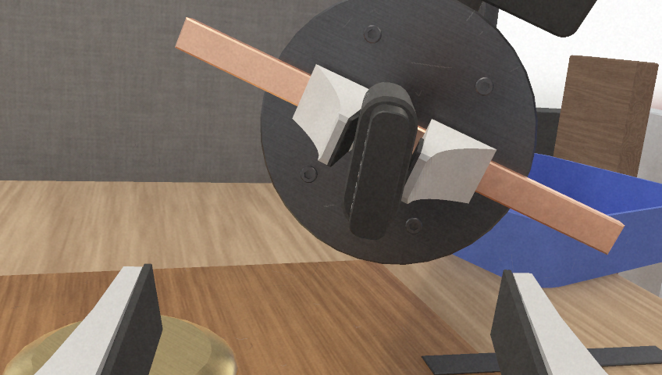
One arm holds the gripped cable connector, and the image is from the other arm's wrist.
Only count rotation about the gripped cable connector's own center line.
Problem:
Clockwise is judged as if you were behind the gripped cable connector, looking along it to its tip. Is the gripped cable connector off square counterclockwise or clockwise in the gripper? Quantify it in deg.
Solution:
13.0° clockwise
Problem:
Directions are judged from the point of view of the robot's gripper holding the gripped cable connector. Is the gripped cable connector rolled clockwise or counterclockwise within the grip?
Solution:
Clockwise
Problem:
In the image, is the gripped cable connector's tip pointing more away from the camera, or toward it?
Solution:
Toward
